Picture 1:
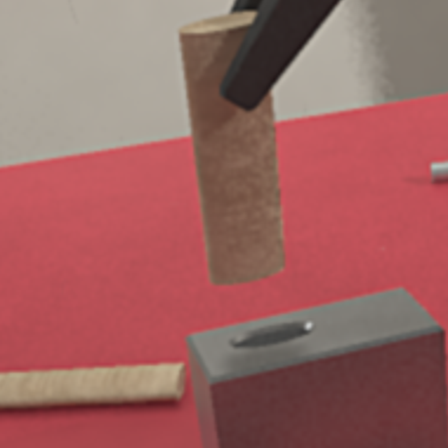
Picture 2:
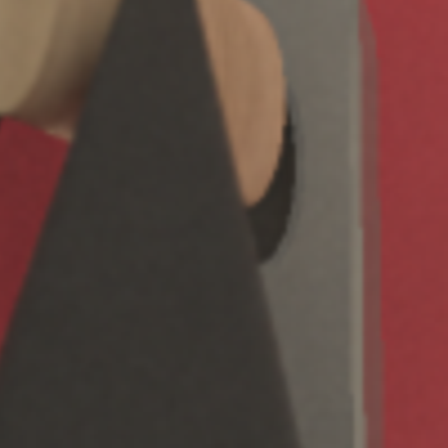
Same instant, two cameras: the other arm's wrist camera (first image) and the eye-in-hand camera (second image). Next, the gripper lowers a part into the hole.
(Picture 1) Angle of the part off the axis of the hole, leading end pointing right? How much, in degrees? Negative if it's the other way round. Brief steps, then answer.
Leading end at [247, 273]
50 mm back along its center line: [224, 36]
If it were straight, that would be at [216, 21]
The difference has a component of 6.1 px right
At about 5.59 px/mm, that's 6.1 / 5.59 = 1.1 mm
Its top leans asin(1.1 / 50) = 1° that way, so its leading end points left
Answer: -1

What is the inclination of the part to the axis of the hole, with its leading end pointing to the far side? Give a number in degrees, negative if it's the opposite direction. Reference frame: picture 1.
10

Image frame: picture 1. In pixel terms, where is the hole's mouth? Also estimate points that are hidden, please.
[271, 335]

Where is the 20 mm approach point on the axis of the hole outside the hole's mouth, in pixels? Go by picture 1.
[261, 245]

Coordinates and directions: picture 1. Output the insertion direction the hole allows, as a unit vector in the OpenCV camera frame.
[0.12, 0.86, 0.50]

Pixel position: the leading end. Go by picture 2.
[249, 104]

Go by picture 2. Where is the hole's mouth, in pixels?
[256, 165]

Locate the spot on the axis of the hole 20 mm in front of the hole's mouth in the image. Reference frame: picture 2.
[231, 137]

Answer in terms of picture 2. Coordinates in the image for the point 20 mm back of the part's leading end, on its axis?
[175, 65]

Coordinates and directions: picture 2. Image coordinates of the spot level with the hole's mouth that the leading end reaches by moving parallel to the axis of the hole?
[265, 127]

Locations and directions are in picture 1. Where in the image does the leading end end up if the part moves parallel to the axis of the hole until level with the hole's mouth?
[255, 336]

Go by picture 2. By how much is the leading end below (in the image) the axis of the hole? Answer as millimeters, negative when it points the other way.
-3.3
